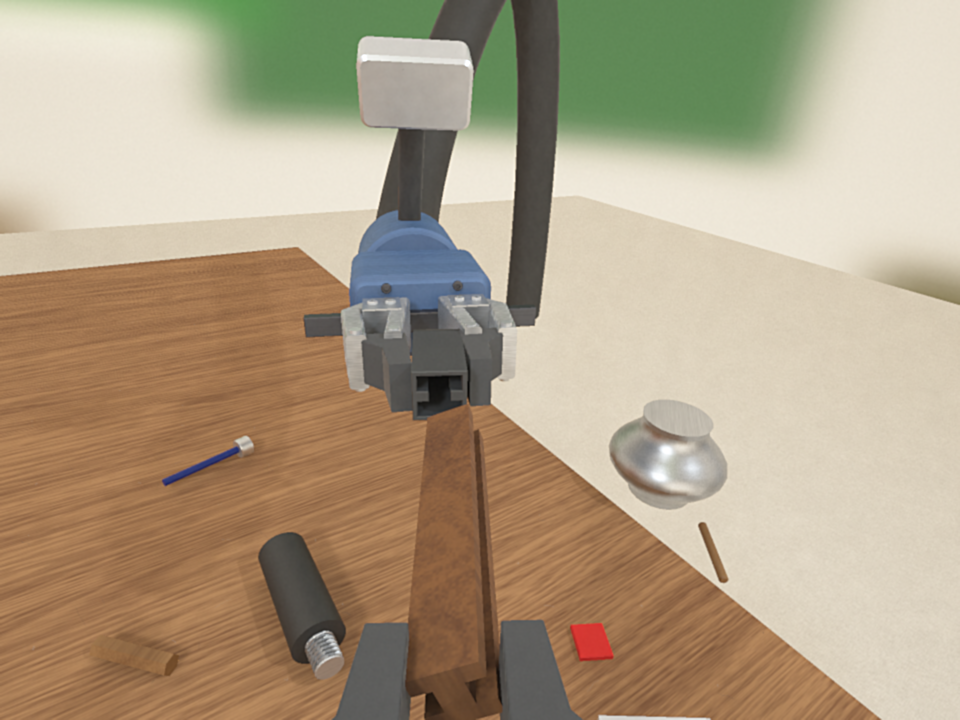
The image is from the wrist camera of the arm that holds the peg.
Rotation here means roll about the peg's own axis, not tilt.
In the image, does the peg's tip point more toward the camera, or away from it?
Away

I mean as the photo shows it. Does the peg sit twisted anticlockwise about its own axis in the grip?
Yes

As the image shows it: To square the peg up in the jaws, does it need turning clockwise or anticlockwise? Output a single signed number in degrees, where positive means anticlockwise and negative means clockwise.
-20.8

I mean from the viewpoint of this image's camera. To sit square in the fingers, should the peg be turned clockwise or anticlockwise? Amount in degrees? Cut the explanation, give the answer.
Clockwise, 20.8°

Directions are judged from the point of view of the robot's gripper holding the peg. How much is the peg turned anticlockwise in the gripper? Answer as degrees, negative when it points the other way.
20.8
